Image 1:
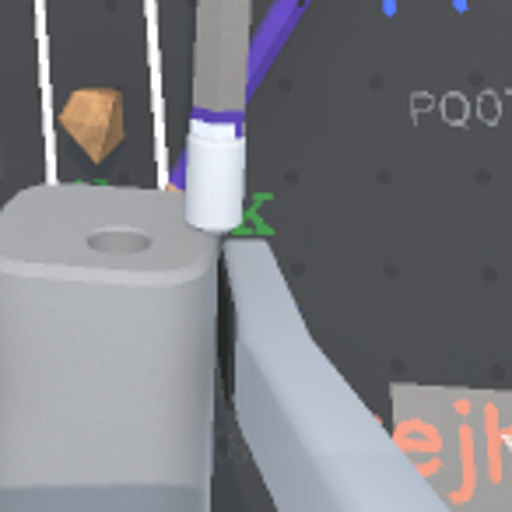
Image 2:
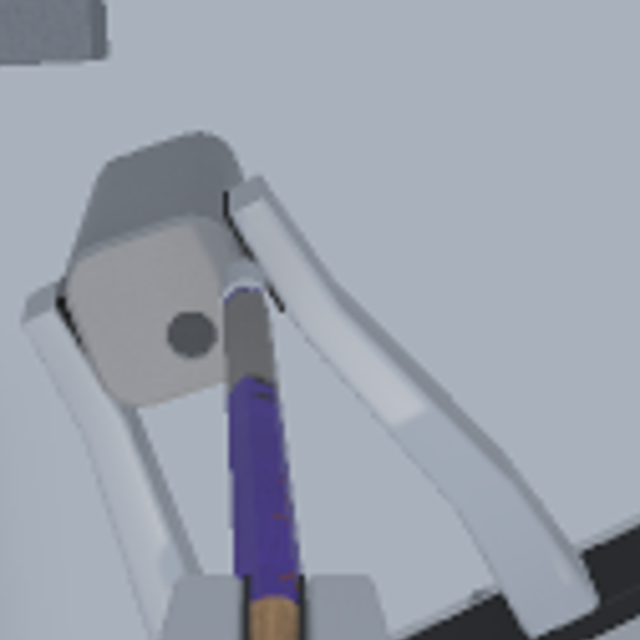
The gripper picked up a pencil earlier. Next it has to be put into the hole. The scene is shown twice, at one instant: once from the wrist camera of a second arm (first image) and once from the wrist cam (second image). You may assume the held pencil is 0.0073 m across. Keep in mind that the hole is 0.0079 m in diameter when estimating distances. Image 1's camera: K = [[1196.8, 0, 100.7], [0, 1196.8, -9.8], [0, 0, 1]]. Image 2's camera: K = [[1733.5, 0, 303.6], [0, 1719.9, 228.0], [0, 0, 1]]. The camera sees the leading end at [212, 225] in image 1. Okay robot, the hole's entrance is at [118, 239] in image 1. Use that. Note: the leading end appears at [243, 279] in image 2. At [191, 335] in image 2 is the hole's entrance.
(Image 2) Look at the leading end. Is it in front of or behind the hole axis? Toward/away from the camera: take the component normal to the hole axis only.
In front
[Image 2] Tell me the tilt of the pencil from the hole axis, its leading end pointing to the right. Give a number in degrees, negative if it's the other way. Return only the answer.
-1
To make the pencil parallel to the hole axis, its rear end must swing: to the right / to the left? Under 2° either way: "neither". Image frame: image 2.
neither
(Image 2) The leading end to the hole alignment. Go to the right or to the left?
Left
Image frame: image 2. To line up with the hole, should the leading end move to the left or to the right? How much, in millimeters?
8.1 mm left
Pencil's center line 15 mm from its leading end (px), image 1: [218, 113]
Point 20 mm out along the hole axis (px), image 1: [121, 84]
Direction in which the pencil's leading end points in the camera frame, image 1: [-0.03, 0.98, 0.21]
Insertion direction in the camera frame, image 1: [-0.01, 0.98, 0.19]
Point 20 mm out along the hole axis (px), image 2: [187, 377]
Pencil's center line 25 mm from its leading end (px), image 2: [247, 329]
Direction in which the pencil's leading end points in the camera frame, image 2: [-0.06, -0.27, 0.96]
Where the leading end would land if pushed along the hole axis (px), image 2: [243, 279]
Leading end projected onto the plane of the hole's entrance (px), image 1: [212, 227]
